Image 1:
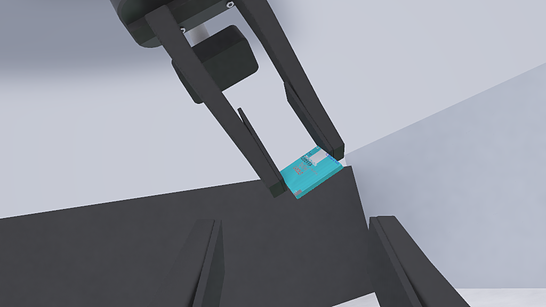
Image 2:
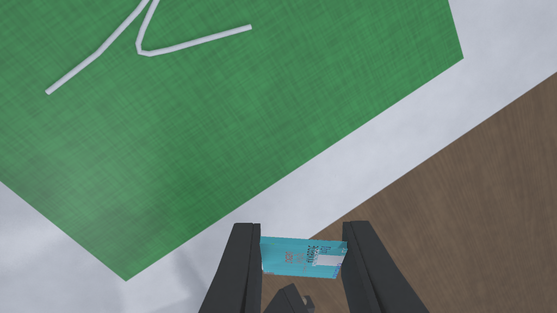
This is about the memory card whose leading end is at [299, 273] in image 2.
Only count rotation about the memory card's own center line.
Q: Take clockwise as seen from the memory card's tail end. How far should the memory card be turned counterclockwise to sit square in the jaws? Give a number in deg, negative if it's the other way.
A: 5
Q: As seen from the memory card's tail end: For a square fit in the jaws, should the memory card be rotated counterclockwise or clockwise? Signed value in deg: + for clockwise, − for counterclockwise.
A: -5
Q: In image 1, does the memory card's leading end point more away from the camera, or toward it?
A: toward
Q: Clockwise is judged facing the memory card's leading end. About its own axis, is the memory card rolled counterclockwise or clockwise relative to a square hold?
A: counterclockwise
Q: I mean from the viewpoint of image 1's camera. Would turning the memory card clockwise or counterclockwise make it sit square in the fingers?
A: clockwise
